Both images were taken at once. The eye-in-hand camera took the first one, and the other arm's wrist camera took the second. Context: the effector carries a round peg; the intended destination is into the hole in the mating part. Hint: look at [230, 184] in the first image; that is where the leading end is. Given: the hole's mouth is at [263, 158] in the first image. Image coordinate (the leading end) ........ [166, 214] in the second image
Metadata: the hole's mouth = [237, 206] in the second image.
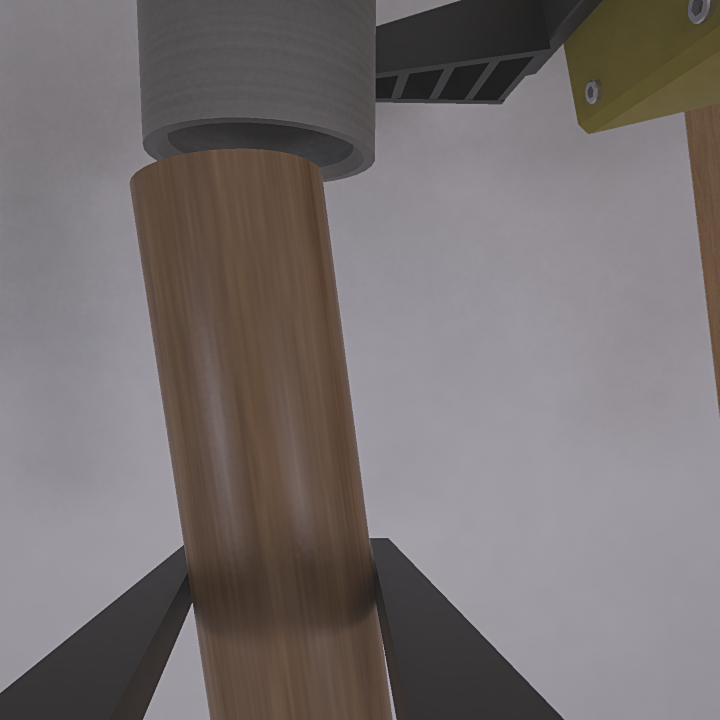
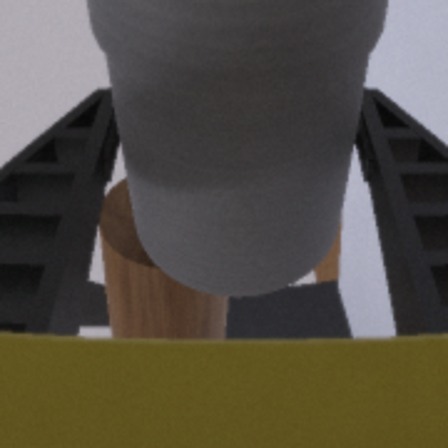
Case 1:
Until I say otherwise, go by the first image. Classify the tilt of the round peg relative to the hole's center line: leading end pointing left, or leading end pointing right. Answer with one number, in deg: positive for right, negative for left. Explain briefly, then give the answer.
Leading end at [230, 184]
50 mm back along its center line: [272, 487]
If it were straight, that would be at [237, 485]
The difference has a component of 35.0 px right
At about 6.07 px/mm, that's 35.0 / 6.07 = 5.8 mm
Its back end leans asin(5.8 / 50) = 7° that way, so its leading end points left
Answer: -7
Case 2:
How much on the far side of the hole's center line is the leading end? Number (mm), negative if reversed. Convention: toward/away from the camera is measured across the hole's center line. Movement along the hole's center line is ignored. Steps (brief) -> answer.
The first image: leading end at [230, 184], hole at [263, 158]
The second image: leading end at [166, 214], hole at [237, 206]
Let g be the gap along the axis, d the offset away from the first image's camera, and s the offset to the right in the first image
s ≈ -5.8 mm
In the first image it looks 4.1 mm out along the axis: 0.96 g + 0.26 d + 0.01 s = 4.1
In the second image it looks -15.2 mm across the axis (right is positive): 0.99 d + 0.13 s = -15.2
Solving: g = 8.3 mm, d = -14.6 mm
Answer: -14.6
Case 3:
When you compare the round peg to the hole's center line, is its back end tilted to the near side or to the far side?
Near side
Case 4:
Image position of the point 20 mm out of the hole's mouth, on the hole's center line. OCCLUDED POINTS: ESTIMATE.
[265, 265]
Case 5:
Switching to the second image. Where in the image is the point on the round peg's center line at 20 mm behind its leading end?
[167, 272]
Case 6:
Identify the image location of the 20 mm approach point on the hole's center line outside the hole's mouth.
[237, 259]
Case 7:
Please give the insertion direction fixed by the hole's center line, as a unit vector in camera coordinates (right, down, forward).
[0.00, -0.68, -0.73]
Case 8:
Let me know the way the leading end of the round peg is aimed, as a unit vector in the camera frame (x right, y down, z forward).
[0.06, -0.77, -0.64]
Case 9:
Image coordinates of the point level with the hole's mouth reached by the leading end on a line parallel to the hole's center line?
[163, 191]
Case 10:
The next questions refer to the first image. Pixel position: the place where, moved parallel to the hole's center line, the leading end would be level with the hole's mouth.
[228, 130]
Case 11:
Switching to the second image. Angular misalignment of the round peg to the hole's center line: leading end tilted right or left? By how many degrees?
4° right
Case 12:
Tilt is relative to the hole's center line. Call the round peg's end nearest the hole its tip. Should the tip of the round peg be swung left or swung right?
It should be swung left.
